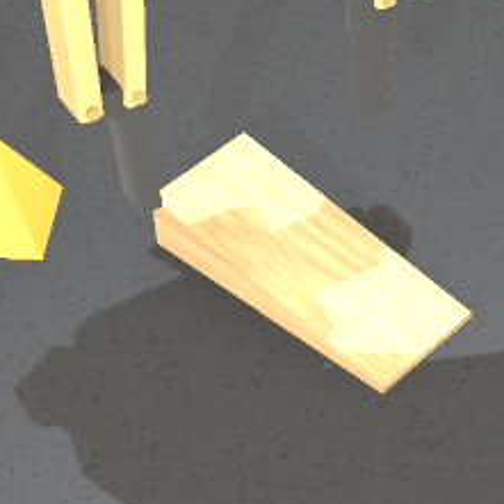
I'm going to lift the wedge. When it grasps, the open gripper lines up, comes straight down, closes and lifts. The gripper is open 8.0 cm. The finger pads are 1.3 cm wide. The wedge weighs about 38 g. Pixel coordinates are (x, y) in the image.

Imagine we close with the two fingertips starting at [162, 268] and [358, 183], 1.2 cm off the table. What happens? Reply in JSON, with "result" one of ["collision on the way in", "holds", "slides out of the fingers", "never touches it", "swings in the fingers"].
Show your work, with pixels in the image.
Way in: clear.
The fingers overlap it by 0.8 cm from their tips.
Width at the pads: 5.0 cm
Once gripped, the pads press on it about 15° from head-on.
Weight: about 38 g
Center of mass: [280, 245], 1.0 cm horizontally from the middle of where it's gripped
The pads can hold that.
Answer: {"result": "holds"}
